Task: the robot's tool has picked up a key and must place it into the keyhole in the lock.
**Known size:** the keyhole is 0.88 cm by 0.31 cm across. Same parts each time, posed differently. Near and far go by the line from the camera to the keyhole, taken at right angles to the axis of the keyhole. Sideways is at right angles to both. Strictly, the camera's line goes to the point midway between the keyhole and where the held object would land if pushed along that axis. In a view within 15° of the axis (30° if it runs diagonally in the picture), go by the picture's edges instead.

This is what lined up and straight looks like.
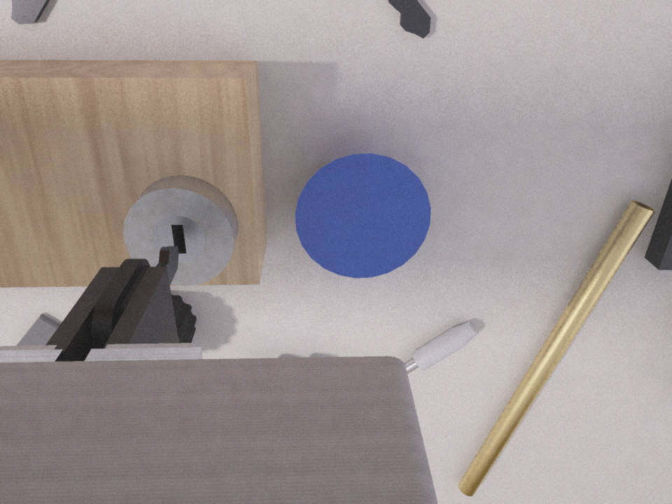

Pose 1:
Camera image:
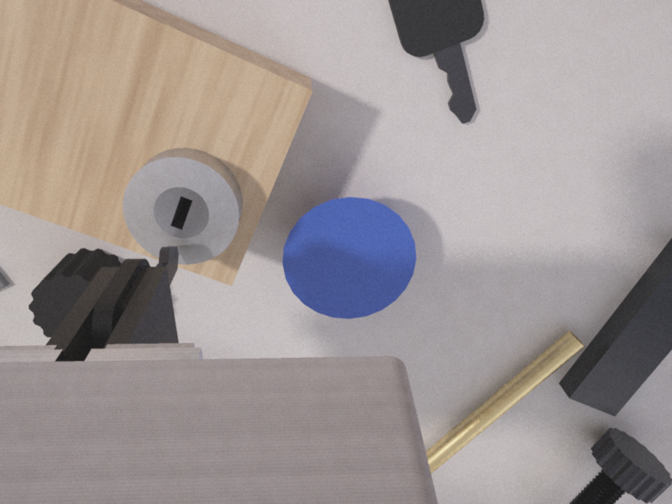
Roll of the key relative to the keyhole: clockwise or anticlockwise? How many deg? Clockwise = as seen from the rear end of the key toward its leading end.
anticlockwise, 24 degrees
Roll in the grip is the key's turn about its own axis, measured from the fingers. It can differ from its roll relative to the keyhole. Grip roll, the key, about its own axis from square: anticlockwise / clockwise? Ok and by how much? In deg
0 degrees
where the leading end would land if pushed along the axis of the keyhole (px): [175, 246]

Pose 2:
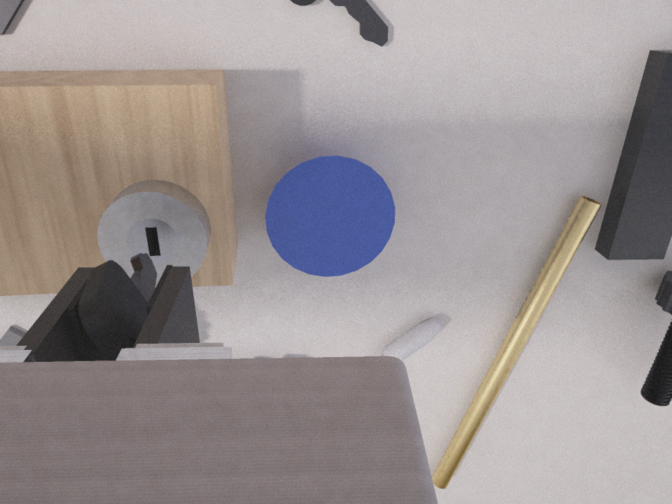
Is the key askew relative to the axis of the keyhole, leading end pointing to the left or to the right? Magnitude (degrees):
left, 5 degrees
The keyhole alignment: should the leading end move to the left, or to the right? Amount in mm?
0.0 mm
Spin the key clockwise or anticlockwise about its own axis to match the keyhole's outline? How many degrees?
clockwise, 24 degrees
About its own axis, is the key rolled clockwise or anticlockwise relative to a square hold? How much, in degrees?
anticlockwise, 24 degrees
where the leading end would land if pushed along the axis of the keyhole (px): [153, 241]

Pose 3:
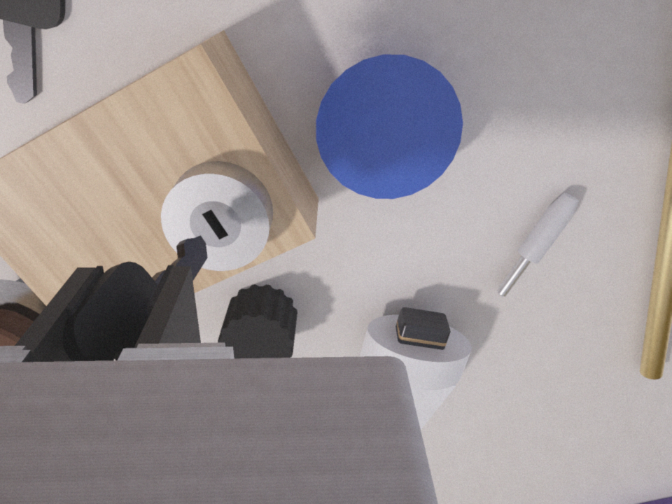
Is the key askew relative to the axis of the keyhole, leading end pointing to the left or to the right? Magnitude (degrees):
right, 5 degrees
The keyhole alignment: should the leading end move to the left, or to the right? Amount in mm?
right, 2.0 mm
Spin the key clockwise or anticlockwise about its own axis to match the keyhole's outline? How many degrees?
anticlockwise, 1 degree
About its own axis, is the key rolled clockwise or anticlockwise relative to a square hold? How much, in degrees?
anticlockwise, 27 degrees
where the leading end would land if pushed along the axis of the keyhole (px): [207, 223]

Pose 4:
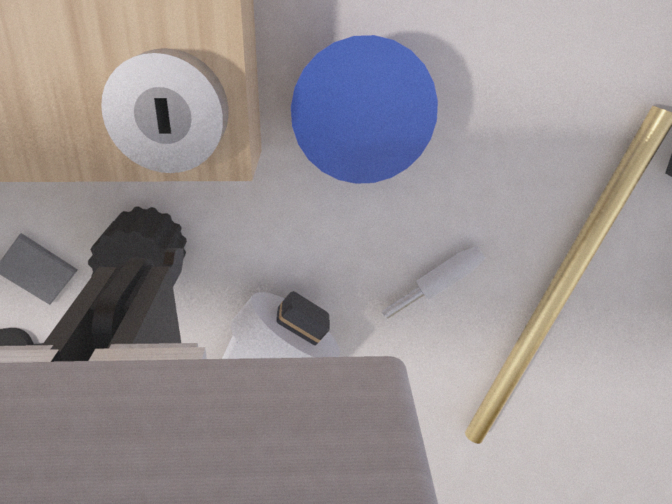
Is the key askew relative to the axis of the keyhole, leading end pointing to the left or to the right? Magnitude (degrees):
right, 2 degrees
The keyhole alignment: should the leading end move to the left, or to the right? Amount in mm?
left, 1.5 mm
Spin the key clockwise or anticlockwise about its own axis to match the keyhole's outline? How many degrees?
anticlockwise, 3 degrees
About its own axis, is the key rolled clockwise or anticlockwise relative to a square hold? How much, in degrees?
clockwise, 3 degrees
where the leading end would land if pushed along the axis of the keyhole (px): [186, 237]
